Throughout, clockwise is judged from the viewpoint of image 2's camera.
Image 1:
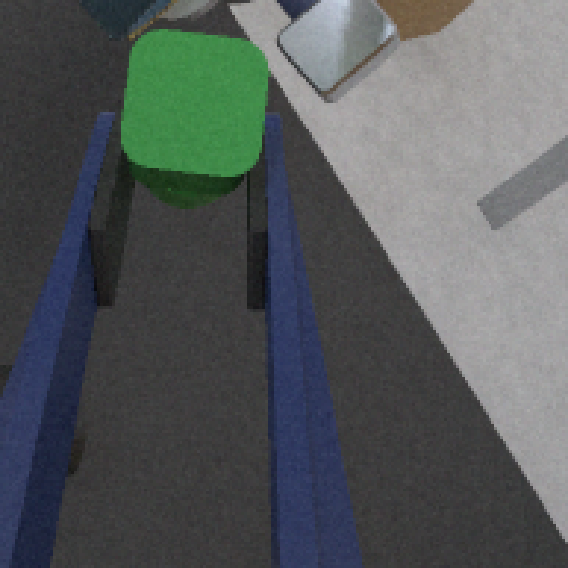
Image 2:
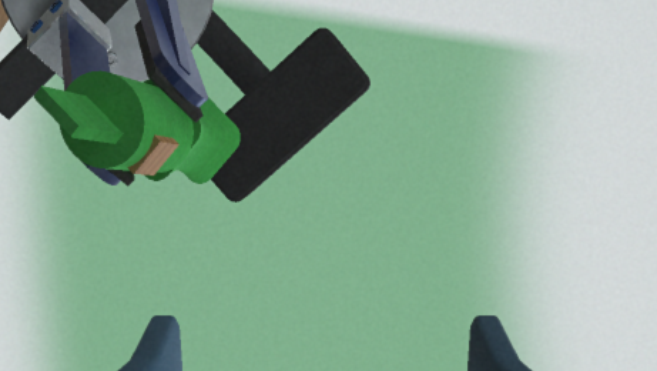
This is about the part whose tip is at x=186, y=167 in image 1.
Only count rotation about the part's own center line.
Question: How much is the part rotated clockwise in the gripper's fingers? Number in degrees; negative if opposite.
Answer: -6
